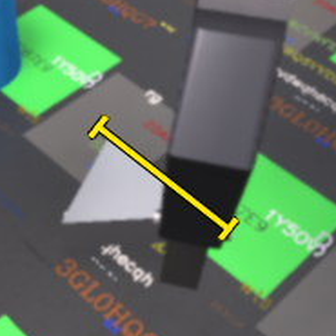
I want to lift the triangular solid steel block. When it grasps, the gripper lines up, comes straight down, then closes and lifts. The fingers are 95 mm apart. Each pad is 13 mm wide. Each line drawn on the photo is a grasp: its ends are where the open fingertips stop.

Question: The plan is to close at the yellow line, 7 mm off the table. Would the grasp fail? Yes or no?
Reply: Yes
